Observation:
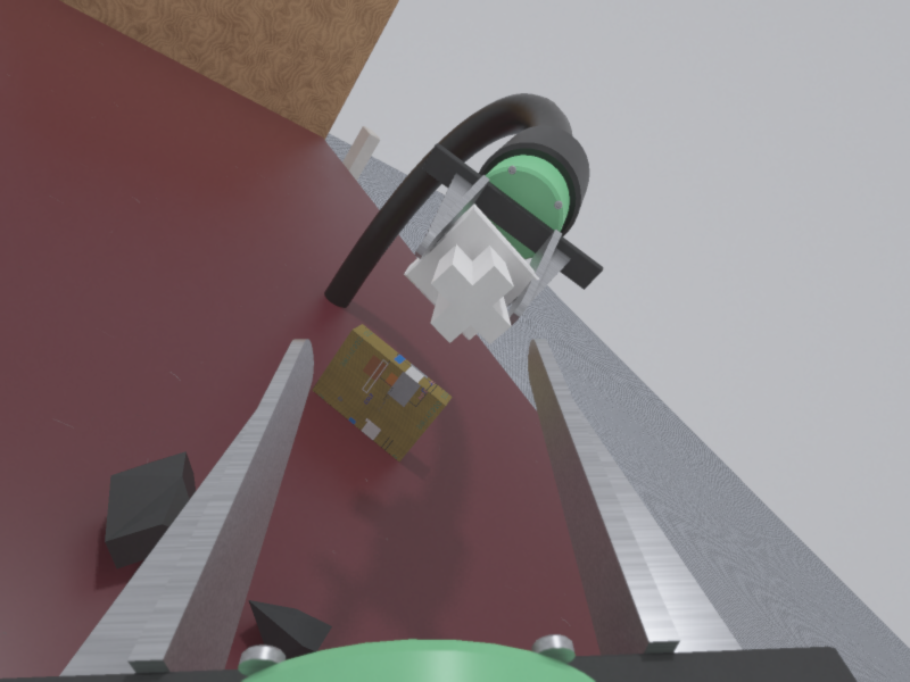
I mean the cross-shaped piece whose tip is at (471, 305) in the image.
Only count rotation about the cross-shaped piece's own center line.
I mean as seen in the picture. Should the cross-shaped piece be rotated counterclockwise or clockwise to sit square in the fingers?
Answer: counterclockwise
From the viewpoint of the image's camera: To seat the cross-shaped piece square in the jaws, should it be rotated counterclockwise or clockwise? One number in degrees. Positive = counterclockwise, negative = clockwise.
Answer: 12
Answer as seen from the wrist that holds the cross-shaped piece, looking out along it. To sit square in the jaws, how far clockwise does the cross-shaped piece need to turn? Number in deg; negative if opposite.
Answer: 12
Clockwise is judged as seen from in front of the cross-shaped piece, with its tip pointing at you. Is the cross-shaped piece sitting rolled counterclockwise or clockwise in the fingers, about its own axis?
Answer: clockwise
